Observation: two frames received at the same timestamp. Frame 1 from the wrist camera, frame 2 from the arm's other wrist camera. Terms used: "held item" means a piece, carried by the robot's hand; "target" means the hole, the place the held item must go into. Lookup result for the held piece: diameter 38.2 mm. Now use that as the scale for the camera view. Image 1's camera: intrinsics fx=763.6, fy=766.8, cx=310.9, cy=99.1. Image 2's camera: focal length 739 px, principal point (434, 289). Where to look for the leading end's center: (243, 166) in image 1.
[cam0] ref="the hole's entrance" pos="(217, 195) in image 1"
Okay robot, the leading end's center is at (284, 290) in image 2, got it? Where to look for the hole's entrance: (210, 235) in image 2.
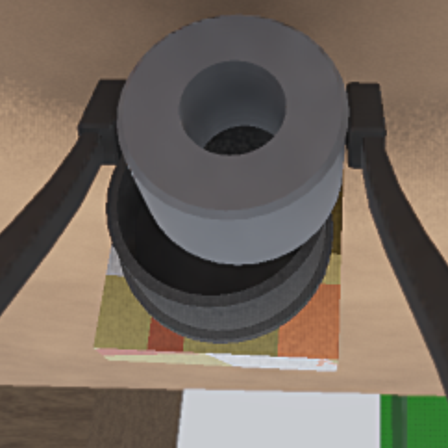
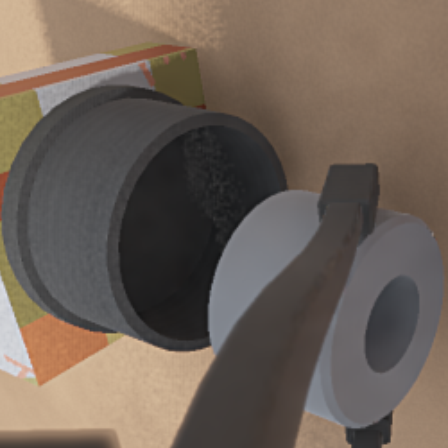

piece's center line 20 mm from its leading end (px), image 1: (234, 118)
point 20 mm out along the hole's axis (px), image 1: (206, 156)
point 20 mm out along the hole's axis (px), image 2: (291, 258)
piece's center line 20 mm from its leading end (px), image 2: (372, 317)
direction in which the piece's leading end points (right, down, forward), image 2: [-0.87, -0.24, 0.44]
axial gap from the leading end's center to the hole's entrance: 18.0 mm
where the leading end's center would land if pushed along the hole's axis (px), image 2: (213, 268)
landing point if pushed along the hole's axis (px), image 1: (248, 201)
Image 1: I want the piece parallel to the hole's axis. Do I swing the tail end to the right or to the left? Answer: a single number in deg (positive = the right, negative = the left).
0
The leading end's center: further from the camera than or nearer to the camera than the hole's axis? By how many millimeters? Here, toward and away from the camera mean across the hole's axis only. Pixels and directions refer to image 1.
nearer, 2.8 mm
